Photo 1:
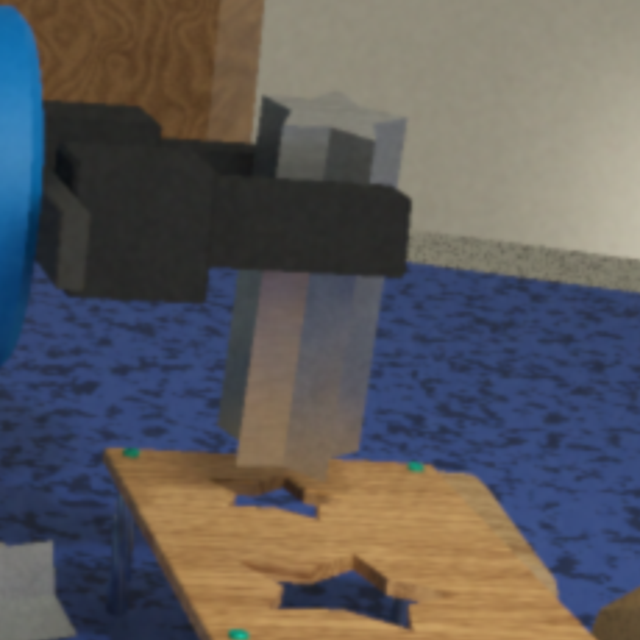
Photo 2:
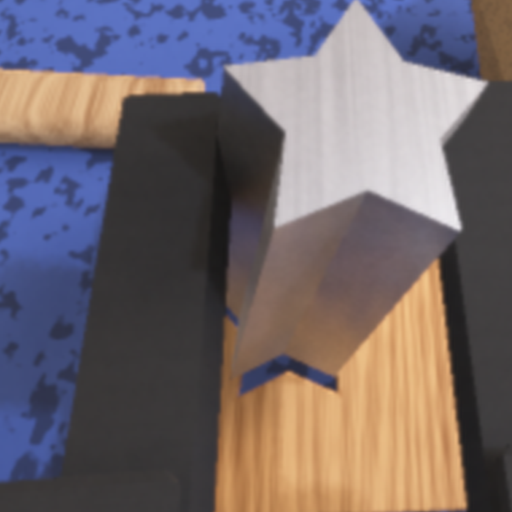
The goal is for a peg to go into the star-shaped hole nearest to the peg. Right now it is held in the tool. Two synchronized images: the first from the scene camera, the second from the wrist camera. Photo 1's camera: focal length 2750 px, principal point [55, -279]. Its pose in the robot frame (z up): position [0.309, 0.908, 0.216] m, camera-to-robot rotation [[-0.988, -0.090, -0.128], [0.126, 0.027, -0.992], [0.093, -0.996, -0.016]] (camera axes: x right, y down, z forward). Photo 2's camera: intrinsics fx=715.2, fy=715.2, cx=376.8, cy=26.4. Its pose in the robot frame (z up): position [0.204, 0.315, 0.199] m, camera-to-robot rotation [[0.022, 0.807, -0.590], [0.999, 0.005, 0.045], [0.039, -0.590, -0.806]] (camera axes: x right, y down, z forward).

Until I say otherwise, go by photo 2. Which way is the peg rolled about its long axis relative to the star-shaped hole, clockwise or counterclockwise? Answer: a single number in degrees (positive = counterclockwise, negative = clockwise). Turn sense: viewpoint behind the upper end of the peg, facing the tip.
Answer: 1
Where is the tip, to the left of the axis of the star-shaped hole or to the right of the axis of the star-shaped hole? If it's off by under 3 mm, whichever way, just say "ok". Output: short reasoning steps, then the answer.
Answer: Tip at [283, 304], star-shaped hole at [289, 322]
Gap along the axis ≈ 10.5 mm
Pushed straight in, it lands at [287, 317]
Its miss has a component of 2.7 px left
Scale that way ≈ 4.66 px/mm
Offset = 2.7 / 4.66 = 0.6 mm
Answer: ok
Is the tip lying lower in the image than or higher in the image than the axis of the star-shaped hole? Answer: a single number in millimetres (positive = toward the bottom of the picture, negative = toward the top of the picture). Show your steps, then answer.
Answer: Tip at [283, 304], star-shaped hole at [289, 322]
Gap along the axis ≈ 10.5 mm
Pushed straight in, it lands at [287, 317]
Its miss has a component of 4.8 px toward the top of the picture
Scale that way ≈ 4.89 px/mm
Offset = 4.8 / 4.89 = 1.0 mm
Answer: -1.0
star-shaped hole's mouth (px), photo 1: [277, 494]
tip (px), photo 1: [285, 447]
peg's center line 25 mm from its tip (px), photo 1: [300, 344]
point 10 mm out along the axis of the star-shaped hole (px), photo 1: [281, 450]
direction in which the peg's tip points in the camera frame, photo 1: [-0.12, 0.97, 0.19]
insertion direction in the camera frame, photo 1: [-0.09, 1.00, 0.02]
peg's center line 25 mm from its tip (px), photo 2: [300, 264]
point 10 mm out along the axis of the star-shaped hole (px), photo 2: [286, 309]
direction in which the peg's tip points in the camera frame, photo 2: [-0.22, 0.58, 0.78]
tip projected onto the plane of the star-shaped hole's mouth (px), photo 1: [281, 494]
